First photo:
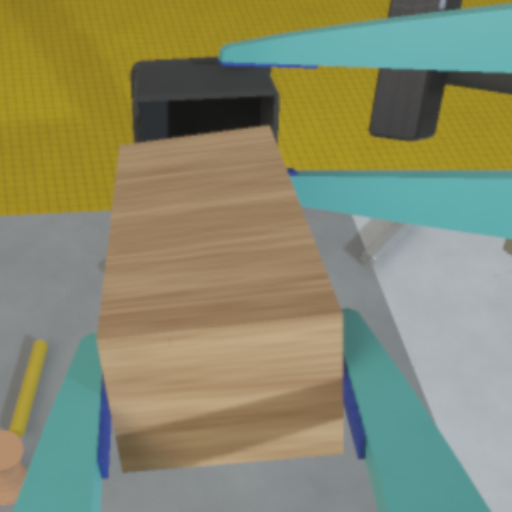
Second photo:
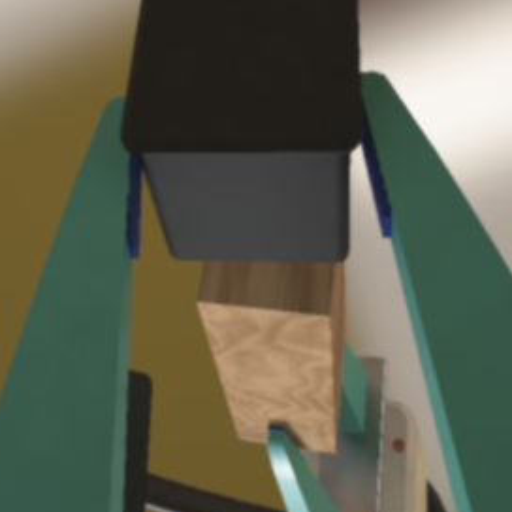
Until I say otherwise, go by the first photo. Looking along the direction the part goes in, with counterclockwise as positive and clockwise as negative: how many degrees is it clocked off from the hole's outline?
5.1°

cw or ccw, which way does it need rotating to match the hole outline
cw

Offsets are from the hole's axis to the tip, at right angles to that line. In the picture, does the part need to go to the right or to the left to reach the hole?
It needs to go to the right.

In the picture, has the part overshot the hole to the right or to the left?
It has overshot to the left.

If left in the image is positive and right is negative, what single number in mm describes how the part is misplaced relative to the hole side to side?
+3.1 mm
